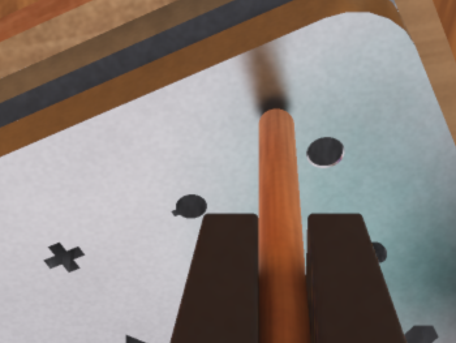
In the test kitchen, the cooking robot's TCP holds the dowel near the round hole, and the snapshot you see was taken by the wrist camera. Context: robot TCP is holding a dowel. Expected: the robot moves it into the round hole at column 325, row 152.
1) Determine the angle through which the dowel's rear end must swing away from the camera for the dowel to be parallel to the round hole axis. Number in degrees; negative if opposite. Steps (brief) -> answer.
If it were straight, the dowel would be seen about 36° from end-on
It's seen about 27° from end-on
Its rear end leans 36 - 27 = 9° nearer to the camera, so its tip points further from the camera
Answer: +9
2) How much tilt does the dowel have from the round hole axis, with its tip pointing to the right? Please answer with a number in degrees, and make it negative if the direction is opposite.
+3
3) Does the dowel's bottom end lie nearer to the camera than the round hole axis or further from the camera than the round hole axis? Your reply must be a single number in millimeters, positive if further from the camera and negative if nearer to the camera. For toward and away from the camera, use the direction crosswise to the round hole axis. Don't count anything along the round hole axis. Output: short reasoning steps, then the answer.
Tip at (276, 124), round hole at (325, 152)
Gap along the axis ≈ 1.9 mm
Pushed straight in, it lands at (274, 116)
Its miss has a component of 45.7 px nearer to the camera
Scale that way ≈ 6.2 px/mm
Offset = 45.7 / 6.2 = 7.4 mm
Answer: -7.4
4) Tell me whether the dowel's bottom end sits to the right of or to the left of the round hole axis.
left
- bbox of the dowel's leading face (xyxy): [258, 108, 294, 140]
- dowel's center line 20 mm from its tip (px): (279, 212)
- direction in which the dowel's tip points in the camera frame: [0.00, -0.43, 0.90]
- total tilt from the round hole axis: 9 degrees
